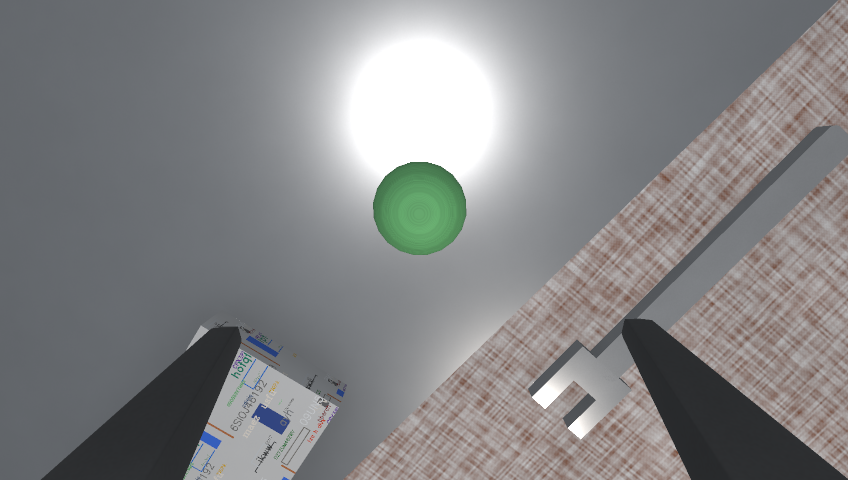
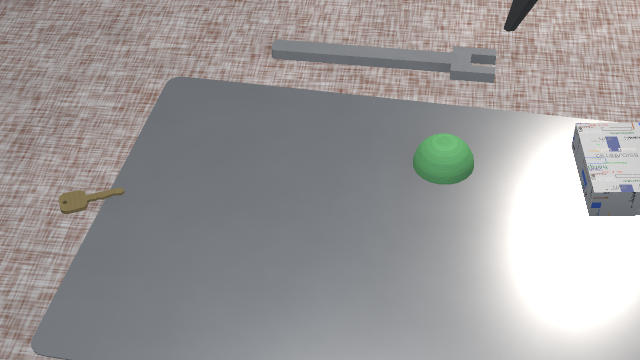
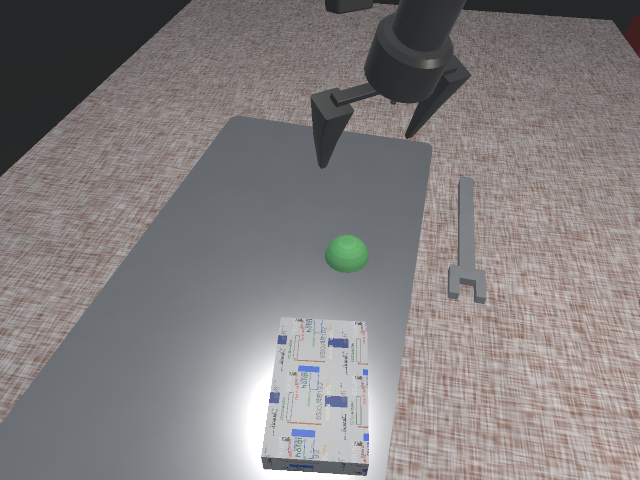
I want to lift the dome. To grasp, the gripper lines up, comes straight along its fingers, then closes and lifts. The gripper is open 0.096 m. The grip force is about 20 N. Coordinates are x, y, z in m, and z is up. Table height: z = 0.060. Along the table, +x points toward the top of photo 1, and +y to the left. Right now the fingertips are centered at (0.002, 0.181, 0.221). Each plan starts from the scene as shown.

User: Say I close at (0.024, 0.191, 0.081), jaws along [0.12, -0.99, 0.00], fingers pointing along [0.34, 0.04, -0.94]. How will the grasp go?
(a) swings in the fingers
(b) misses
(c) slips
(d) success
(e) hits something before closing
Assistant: c

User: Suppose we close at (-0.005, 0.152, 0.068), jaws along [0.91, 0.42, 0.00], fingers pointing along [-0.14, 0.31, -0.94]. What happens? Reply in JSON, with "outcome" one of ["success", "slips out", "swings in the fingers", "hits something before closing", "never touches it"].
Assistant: {"outcome": "hits something before closing"}

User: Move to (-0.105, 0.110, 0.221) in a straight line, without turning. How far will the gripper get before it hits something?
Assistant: All the way

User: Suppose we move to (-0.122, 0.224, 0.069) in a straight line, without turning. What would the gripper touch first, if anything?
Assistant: The box

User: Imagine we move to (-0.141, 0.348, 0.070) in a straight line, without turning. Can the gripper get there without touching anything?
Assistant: No
